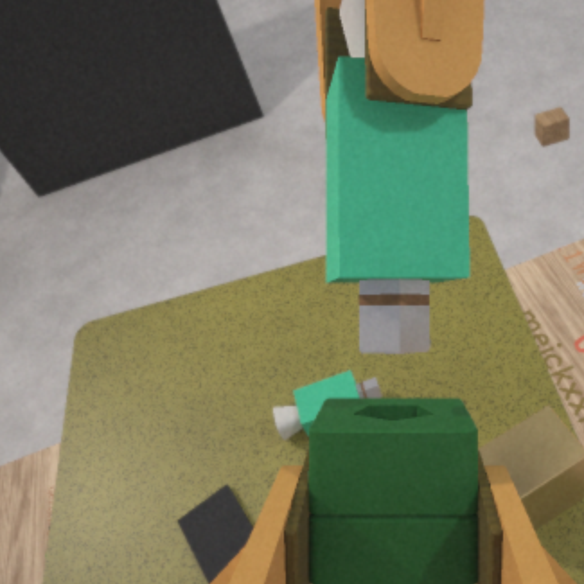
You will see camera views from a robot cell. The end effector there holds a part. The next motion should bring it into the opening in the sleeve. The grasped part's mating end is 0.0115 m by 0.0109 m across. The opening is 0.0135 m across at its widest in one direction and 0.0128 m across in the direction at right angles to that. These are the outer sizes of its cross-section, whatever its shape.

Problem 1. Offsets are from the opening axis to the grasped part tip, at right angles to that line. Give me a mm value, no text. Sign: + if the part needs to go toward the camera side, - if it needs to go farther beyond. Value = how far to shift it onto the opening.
-4
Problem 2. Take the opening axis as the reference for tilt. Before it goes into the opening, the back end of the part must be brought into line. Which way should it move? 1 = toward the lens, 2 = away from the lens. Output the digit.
1
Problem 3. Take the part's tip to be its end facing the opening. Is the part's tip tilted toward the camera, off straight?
Yes.
